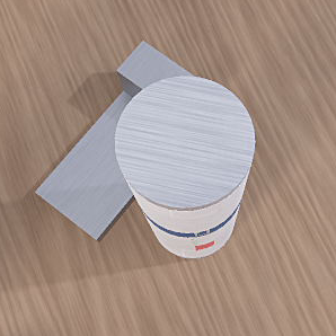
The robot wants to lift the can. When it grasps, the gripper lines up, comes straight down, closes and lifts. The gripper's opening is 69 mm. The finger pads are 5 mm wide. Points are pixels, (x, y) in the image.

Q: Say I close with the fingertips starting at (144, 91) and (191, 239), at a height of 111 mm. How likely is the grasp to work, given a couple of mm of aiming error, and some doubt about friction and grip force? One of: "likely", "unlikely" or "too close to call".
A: likely
